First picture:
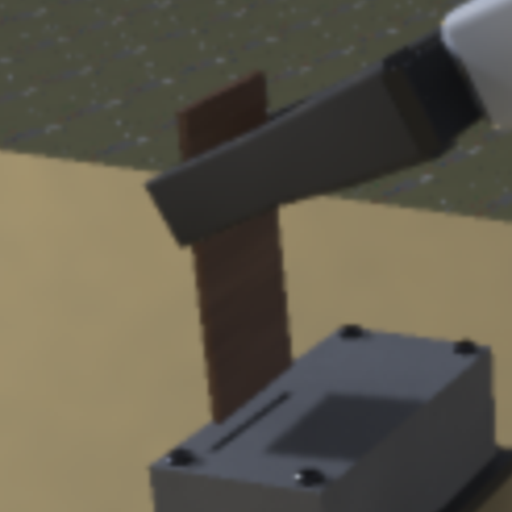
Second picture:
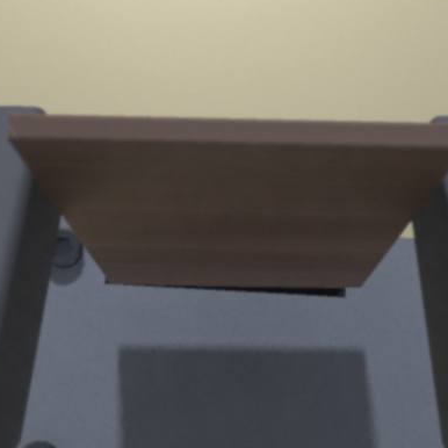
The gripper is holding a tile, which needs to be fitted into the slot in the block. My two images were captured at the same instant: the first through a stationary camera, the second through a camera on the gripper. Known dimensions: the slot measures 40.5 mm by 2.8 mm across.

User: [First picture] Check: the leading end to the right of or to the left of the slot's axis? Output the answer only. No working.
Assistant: right
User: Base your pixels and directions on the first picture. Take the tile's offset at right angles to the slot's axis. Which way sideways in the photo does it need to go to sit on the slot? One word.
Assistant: left
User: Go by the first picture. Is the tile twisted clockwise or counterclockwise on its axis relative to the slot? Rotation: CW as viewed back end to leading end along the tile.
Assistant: counterclockwise
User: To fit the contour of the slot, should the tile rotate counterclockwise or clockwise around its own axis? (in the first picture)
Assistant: clockwise
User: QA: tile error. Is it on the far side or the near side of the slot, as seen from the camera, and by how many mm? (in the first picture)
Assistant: Far side, 1.3 mm
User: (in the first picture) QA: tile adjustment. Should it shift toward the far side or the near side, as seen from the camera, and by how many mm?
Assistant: Near side, 1.3 mm
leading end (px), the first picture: x=254, y=394
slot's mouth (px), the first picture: x=251, y=421
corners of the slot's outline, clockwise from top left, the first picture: x=206, y=450, x=285, y=391, x=294, y=393, x=216, y=452
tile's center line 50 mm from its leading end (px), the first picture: x=233, y=200
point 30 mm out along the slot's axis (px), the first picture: x=239, y=308
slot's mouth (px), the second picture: x=226, y=282
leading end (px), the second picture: x=236, y=279
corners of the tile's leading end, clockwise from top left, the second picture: x=112, y=269, x=360, y=273, x=360, y=288, x=111, y=284
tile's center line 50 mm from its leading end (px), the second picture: x=238, y=204
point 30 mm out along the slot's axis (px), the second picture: x=224, y=247
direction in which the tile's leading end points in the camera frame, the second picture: [-0.05, 0.28, 0.96]
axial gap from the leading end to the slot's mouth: 6.7 mm
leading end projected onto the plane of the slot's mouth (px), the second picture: x=236, y=285
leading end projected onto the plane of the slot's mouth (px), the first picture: x=256, y=418
